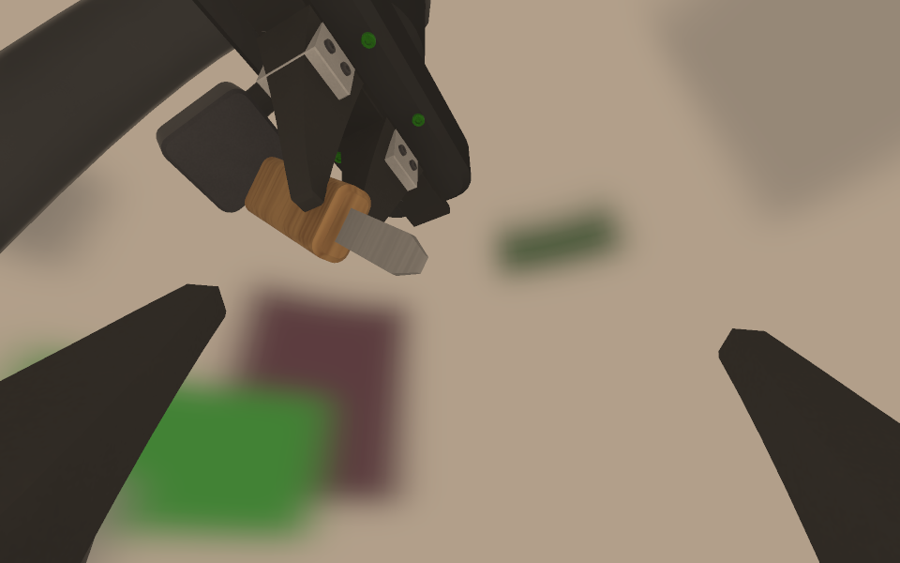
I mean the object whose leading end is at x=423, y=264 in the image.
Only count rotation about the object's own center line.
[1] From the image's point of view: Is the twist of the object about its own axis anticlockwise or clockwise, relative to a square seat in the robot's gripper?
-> Anticlockwise
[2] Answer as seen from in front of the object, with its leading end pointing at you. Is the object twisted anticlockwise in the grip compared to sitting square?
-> Yes
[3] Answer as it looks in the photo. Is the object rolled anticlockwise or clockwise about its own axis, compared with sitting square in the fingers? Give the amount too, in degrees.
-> 17° anticlockwise
